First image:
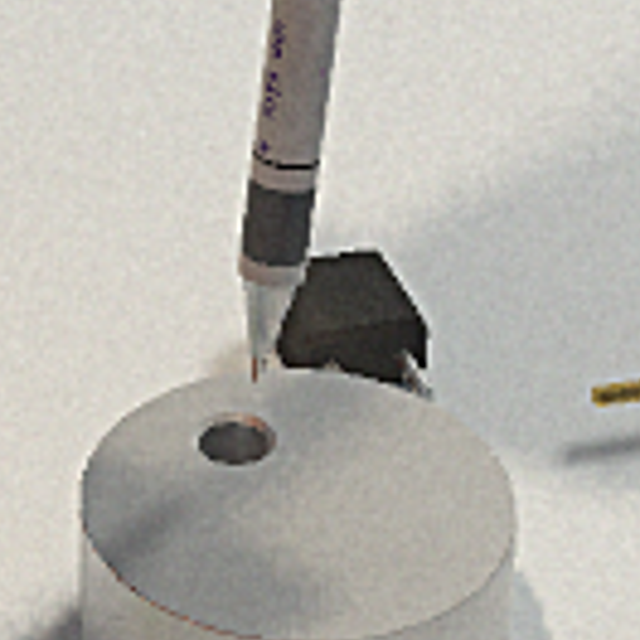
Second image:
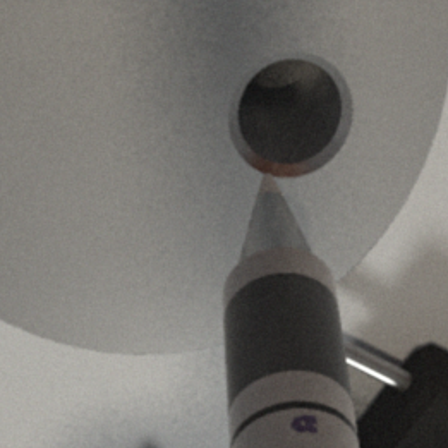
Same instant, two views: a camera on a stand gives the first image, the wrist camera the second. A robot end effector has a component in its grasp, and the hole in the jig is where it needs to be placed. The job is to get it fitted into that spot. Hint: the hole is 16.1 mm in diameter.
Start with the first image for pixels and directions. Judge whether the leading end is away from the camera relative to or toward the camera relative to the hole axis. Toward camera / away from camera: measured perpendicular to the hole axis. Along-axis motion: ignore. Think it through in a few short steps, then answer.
The first image: leading end at [256, 380], hole at [233, 438]
The second image: leading end at [267, 178], hole at [290, 117]
Let g be the gap along the axis, d the offset away from the first image's camera, and s the offset to the right in the first image
s ≈ 4.9 mm
In the first image it looks 12.4 mm out along the axis: 0.8 g + 0.59 d = 12.4
In the second image it looks 7.2 mm out along the axis: 0.37 g + 0.82 d + 0.44 s = 7.2
Solving: g = 16.4 mm, d = -1.3 mm
Answer: Toward
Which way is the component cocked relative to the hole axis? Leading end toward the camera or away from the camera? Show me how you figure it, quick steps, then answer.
If it were straight, the component would be seen about 55° from end-on
It's seen about 62° from end-on
Its rear end leans 62 - 55 = 7° away from the camera, so its leading end points toward the camera
Answer: Toward
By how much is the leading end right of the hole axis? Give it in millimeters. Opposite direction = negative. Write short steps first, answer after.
Leading end at [256, 380], hole at [233, 438]
Gap along the axis ≈ 16.4 mm
Pushed straight in, it lands at [255, 442]
Its miss has a component of 22.0 px right
Scale that way ≈ 4.49 px/mm
Offset = 22.0 / 4.49 = 4.9 mm
Answer: 4.9
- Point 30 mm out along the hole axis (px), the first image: [234, 325]
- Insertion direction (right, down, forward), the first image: [0.02, 0.92, 0.38]
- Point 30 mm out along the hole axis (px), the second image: [307, 202]
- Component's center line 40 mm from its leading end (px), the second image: [285, 364]
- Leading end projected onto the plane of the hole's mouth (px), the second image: [261, 133]
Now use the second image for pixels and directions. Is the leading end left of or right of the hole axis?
Left
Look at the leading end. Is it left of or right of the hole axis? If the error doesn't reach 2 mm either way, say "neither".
Left
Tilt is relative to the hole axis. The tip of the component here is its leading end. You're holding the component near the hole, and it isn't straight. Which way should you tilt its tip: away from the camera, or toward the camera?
away
